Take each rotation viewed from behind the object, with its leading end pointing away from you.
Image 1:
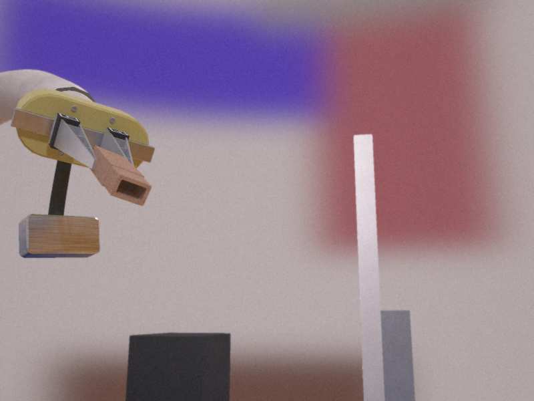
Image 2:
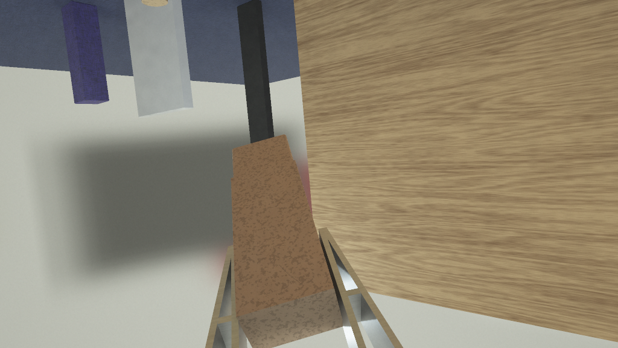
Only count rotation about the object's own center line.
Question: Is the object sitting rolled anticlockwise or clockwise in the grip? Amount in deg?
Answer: 7° anticlockwise

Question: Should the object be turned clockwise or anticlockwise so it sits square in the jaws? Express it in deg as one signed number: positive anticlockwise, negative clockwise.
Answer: -7

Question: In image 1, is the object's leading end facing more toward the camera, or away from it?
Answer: Toward
